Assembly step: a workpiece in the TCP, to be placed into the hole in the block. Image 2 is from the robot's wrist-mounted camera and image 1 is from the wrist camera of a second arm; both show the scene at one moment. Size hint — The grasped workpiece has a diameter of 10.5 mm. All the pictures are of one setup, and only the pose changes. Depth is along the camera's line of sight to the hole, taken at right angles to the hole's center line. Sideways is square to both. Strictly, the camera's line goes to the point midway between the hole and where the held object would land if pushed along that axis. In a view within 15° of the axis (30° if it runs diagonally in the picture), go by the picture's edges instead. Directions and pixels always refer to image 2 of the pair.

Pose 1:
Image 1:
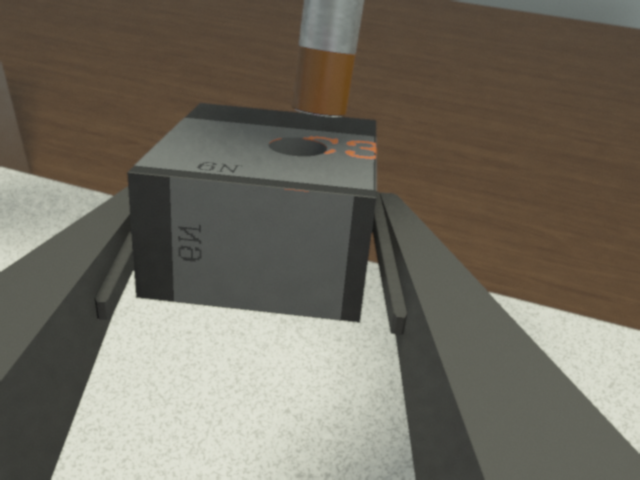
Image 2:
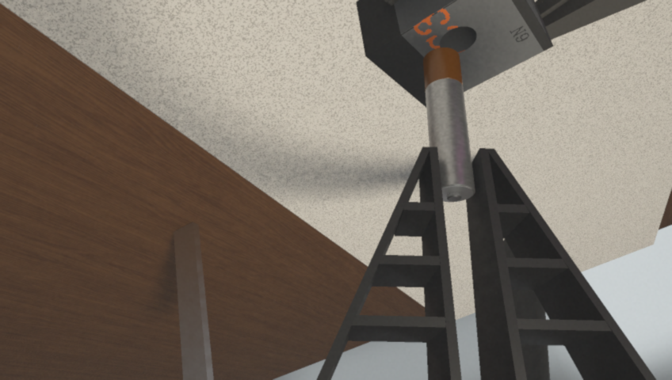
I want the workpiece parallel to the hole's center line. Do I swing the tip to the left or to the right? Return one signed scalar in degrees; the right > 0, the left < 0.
-7
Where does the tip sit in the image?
(441, 58)

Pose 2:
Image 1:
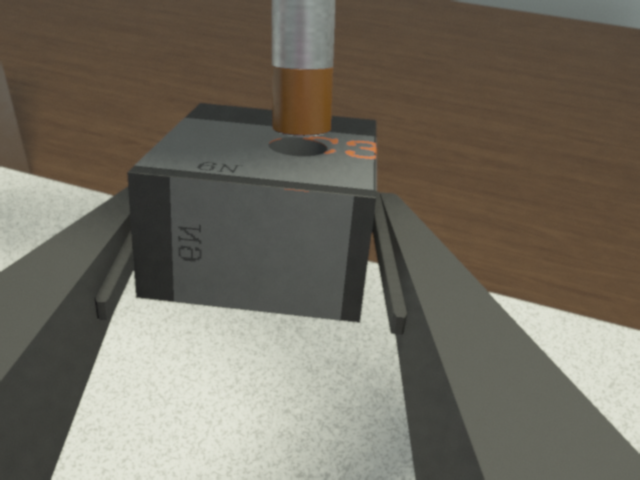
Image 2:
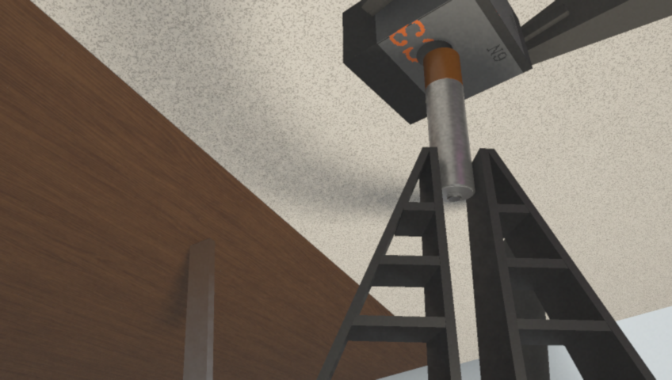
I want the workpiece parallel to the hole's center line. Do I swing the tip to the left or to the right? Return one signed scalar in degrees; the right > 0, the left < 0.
-3
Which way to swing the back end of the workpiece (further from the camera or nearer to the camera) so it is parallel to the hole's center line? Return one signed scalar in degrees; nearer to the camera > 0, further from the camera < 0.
5
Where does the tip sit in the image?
(441, 58)

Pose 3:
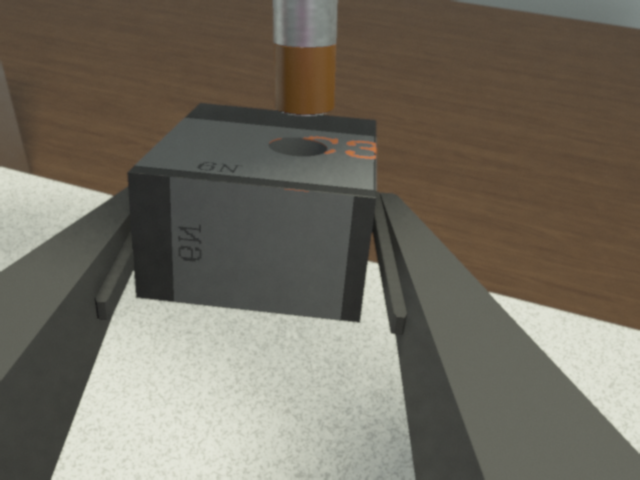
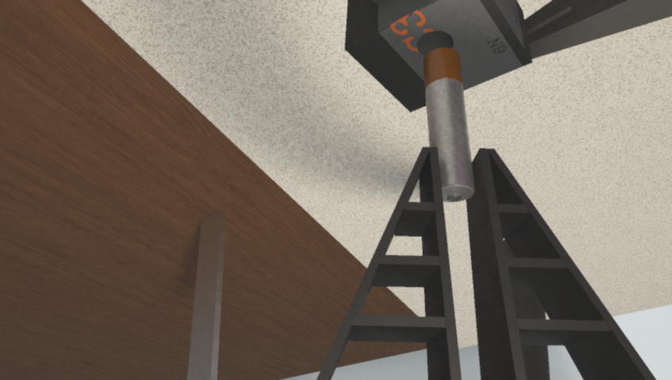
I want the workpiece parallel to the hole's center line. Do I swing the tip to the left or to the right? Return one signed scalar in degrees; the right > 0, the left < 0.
1
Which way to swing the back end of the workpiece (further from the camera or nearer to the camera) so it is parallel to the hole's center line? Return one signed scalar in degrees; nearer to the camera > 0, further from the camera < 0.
3
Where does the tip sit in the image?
(441, 58)
